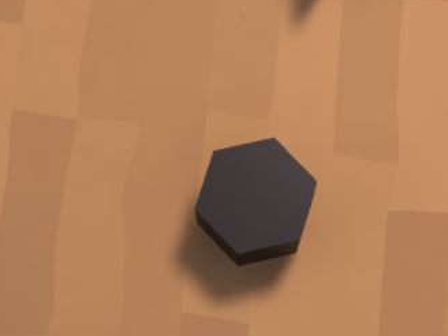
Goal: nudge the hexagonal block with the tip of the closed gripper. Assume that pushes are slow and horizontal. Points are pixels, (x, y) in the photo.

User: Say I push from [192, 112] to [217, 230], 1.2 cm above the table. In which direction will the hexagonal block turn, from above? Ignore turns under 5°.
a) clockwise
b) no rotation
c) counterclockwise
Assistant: c
